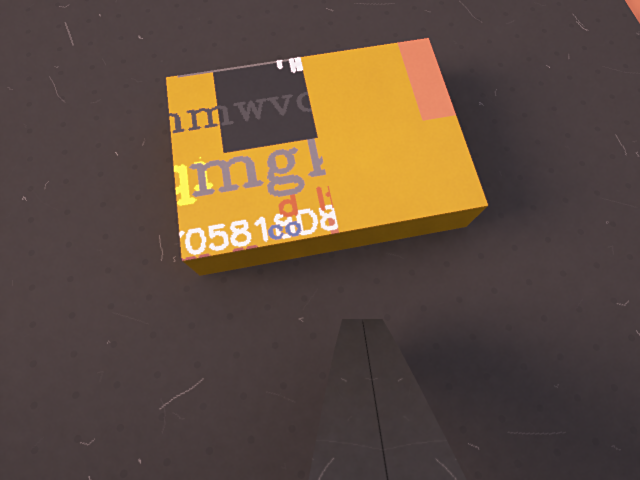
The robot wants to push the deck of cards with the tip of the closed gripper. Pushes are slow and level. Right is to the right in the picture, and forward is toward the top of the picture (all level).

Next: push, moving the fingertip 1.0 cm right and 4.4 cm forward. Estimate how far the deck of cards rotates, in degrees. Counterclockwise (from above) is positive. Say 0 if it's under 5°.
18
